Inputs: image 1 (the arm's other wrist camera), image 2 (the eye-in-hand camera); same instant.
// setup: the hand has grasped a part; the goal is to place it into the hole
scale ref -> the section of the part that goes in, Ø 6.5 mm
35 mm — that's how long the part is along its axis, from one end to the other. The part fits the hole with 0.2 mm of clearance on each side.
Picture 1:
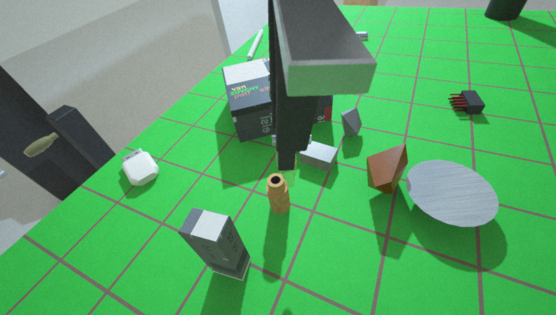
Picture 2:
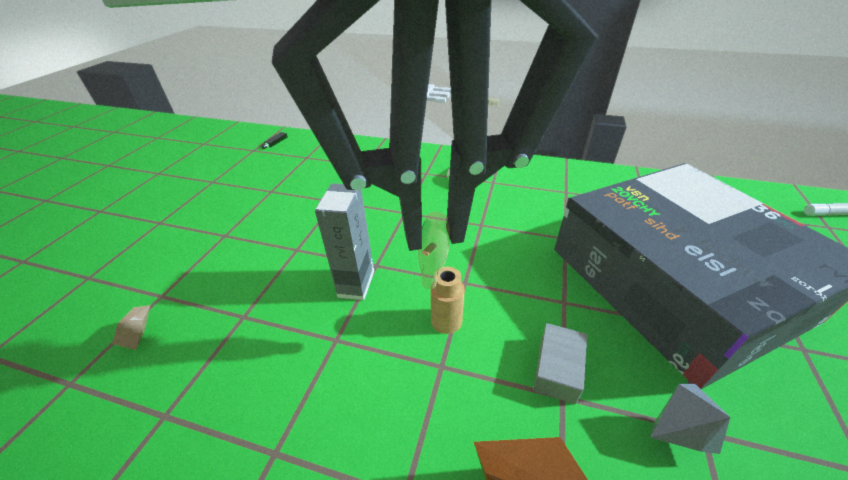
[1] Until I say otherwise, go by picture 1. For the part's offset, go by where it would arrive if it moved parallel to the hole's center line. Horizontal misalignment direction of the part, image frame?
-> right

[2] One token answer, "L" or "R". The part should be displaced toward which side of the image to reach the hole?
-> L

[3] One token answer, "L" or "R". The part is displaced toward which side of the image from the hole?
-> R

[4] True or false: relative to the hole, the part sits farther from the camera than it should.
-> False

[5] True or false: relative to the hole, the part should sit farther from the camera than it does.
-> True

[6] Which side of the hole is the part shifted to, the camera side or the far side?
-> The camera side, 12.0 mm.

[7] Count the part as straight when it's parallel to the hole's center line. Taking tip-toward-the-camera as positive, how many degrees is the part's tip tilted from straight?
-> 7 degrees
